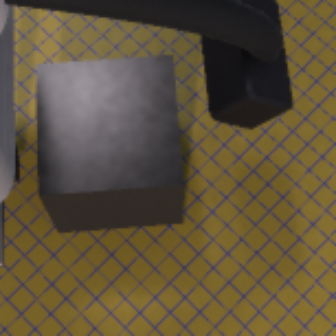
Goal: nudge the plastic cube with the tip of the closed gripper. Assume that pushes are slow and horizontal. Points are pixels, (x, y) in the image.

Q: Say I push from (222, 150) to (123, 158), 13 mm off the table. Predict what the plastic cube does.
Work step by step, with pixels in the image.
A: In the image, it goes mostly left.
The center of mass is at (113, 147). Projected to the push's height, it's at (115, 159).
The push's line passes through the center of mass.
Pushing left, through the center of mass, slides it with almost no turn.
Answer: It slides along with almost no turn.
